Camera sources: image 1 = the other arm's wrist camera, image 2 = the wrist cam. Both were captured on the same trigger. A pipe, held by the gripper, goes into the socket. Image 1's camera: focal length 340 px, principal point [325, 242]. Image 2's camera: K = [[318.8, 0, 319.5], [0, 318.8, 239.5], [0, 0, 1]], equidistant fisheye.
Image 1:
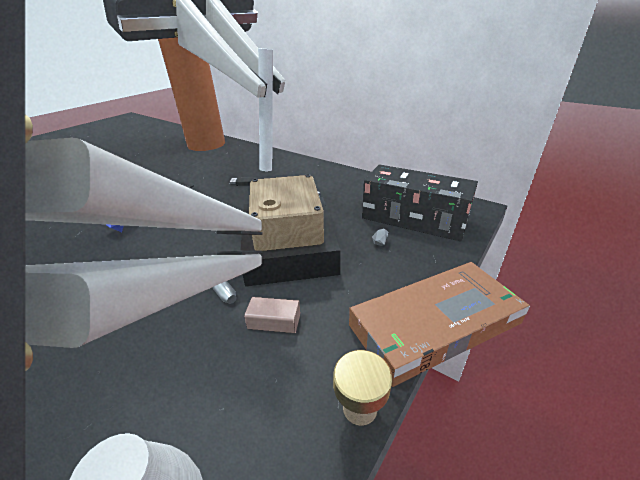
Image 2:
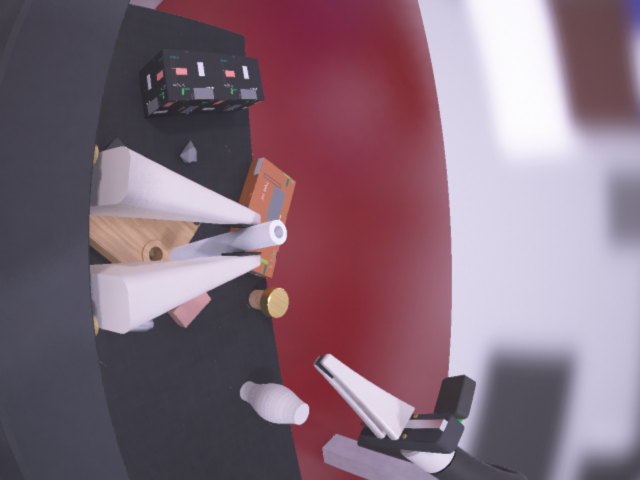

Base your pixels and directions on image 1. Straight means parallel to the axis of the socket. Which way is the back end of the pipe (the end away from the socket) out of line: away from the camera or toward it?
Away from the camera
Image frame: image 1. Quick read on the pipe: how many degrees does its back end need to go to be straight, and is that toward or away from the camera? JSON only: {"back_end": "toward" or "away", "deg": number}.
{"back_end": "toward", "deg": 5}
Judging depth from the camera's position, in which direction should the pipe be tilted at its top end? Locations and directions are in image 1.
Toward the camera's position
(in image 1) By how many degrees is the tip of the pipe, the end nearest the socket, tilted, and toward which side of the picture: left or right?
7° to the left
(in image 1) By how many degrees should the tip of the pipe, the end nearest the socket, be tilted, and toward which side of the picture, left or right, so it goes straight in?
7° to the right
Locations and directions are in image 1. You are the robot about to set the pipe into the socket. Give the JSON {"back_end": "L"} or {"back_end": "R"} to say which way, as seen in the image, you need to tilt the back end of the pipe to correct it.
{"back_end": "L"}
